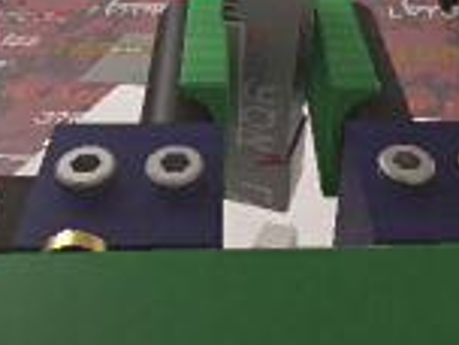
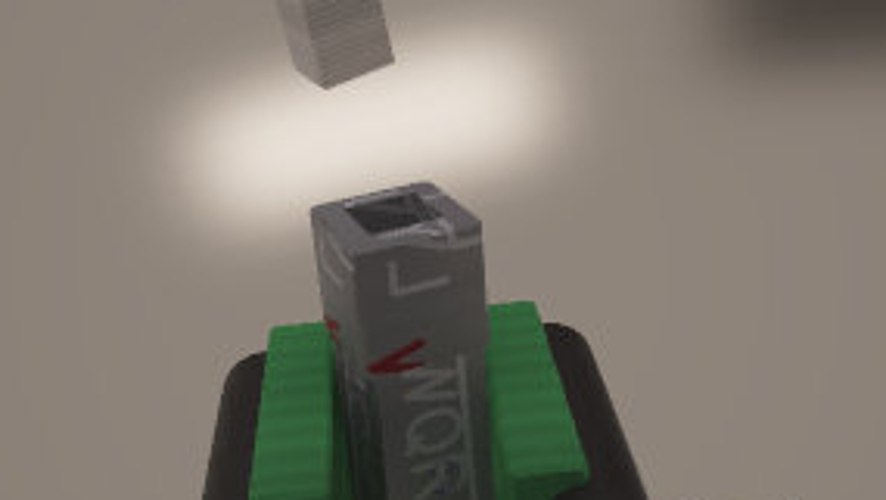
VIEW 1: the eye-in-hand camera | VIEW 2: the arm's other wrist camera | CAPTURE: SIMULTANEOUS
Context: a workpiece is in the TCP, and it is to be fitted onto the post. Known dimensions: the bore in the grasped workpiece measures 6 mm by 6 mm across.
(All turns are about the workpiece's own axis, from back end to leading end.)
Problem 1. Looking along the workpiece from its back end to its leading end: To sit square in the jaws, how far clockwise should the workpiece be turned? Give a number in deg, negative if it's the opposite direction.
-19

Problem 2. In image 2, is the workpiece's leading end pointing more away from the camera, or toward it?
toward
